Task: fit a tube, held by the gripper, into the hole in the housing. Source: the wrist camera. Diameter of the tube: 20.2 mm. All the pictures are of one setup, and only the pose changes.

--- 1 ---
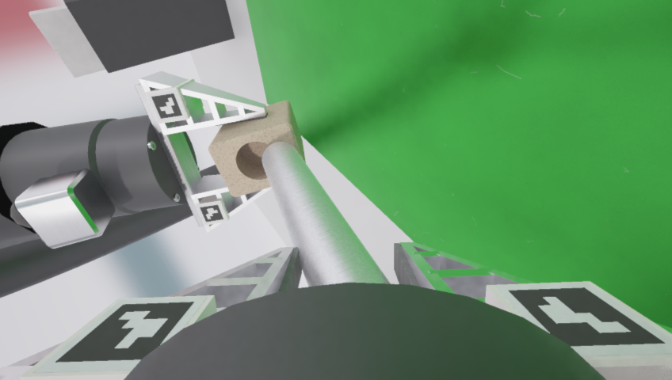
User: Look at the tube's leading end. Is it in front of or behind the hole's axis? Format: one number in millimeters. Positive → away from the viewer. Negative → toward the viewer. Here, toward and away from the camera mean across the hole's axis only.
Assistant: -4.5
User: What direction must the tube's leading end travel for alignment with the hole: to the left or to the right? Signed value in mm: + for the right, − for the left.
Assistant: -12.3
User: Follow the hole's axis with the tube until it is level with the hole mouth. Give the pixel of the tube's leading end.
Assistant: (280, 156)
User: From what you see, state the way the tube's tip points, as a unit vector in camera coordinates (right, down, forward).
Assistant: [-0.35, -0.45, 0.82]
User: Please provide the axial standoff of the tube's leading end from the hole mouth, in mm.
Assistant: 3.4

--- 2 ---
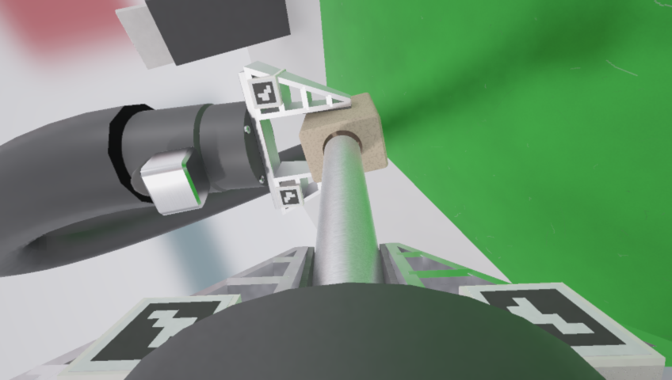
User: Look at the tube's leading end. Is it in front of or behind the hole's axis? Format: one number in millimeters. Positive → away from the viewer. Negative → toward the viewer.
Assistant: -0.1
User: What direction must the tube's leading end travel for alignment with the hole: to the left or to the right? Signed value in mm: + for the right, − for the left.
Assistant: +0.3
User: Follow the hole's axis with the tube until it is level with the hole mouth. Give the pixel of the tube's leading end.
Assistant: (342, 149)
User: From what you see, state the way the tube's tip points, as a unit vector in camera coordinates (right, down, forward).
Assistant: [0.00, -0.50, 0.87]
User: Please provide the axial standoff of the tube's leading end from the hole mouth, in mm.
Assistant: 4.9

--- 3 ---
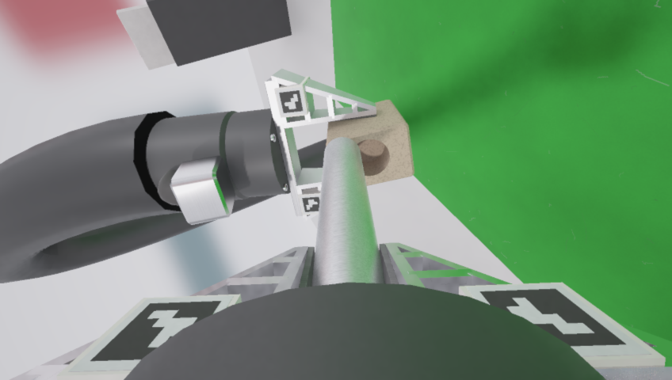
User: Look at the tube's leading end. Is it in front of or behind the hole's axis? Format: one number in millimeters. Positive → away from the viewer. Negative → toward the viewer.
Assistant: -6.0
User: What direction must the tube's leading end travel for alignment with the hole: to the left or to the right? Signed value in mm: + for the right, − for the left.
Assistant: +15.0
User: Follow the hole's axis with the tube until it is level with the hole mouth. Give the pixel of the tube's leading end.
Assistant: (342, 152)
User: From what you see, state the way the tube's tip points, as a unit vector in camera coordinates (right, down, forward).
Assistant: [0.00, -0.48, 0.87]
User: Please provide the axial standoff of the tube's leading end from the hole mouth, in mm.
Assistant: 2.2

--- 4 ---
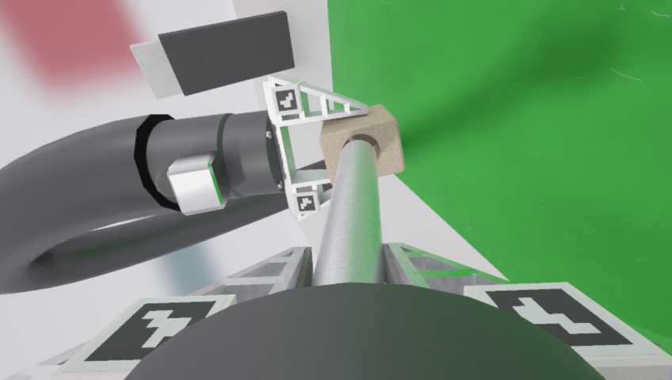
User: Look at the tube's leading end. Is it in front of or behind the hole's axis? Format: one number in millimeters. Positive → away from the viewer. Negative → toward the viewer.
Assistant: -1.0
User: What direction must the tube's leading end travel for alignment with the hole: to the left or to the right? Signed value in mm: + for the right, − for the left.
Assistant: +2.0
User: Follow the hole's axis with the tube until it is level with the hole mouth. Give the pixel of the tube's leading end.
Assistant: (357, 152)
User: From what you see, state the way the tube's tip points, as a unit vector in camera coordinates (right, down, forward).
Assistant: [0.10, -0.46, 0.88]
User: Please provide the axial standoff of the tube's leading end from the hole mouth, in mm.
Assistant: 9.9

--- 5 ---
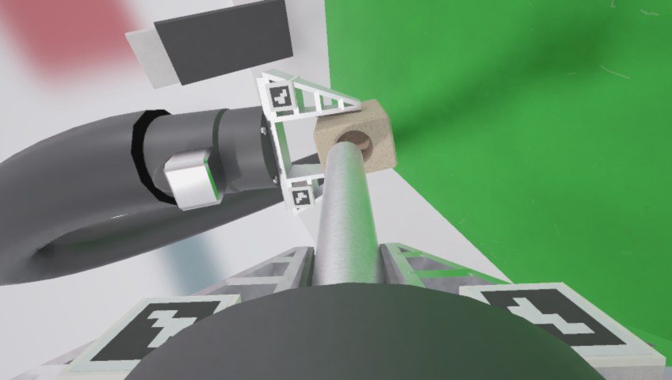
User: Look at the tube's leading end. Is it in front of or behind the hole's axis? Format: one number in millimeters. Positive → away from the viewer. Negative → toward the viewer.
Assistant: +0.5
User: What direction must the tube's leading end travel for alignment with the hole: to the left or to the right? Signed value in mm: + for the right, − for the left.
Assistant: +6.1
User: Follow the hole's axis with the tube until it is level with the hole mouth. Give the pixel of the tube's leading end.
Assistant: (344, 150)
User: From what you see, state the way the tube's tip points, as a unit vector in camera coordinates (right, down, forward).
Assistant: [0.02, -0.46, 0.89]
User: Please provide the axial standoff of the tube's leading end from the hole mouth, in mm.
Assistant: 13.7

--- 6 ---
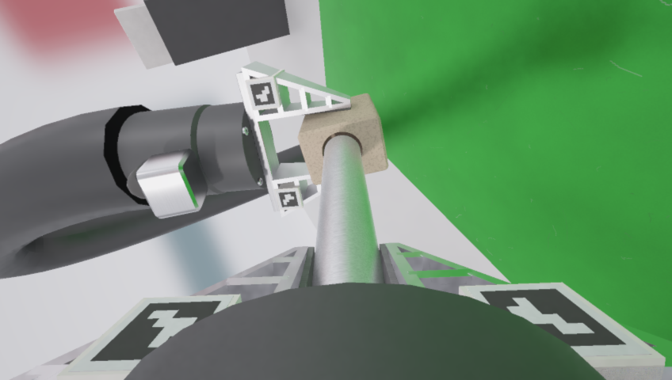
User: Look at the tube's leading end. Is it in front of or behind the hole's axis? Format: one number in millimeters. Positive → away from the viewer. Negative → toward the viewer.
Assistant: 0.0
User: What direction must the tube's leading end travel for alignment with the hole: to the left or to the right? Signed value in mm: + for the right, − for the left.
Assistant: 0.0
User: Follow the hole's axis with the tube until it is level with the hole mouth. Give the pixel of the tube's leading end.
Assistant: (342, 151)
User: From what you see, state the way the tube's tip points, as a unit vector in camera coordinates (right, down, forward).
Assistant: [0.00, -0.50, 0.87]
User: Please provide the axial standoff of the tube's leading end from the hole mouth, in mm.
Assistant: 1.9

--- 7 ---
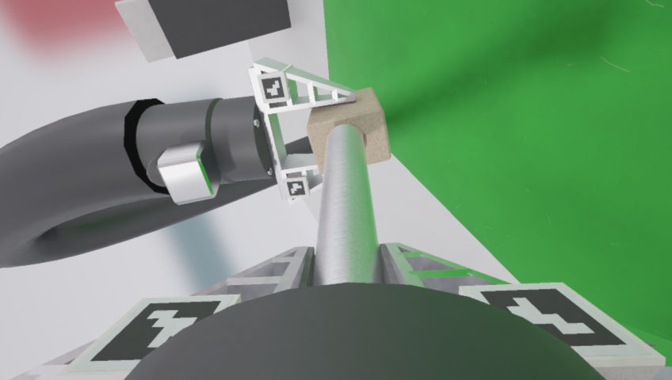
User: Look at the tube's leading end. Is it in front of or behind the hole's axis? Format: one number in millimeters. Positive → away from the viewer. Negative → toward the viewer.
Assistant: -6.3
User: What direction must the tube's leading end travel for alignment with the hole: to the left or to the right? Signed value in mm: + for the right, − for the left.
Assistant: +1.5
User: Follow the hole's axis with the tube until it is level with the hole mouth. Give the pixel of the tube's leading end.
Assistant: (344, 132)
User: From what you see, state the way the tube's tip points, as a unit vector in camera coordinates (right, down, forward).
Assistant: [0.02, -0.56, 0.83]
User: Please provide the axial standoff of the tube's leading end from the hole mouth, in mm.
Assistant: 14.9

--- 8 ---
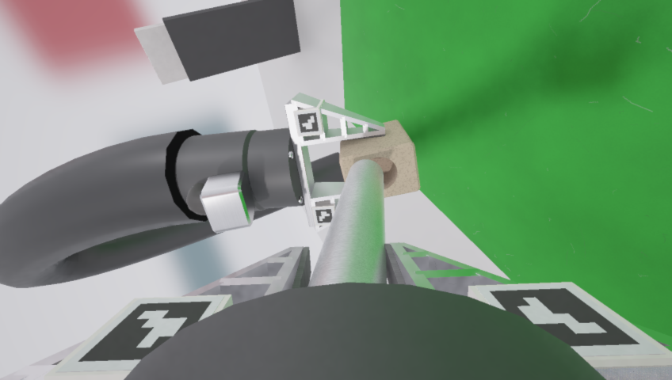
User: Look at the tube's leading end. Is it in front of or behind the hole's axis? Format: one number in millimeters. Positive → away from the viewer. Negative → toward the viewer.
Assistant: -7.1
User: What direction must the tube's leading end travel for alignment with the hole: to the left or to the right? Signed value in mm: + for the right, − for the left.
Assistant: +8.0
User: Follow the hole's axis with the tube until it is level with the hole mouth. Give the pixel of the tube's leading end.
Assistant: (364, 166)
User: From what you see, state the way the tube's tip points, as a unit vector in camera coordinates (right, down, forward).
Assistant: [0.14, -0.34, 0.93]
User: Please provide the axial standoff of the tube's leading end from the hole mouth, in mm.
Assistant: 14.2
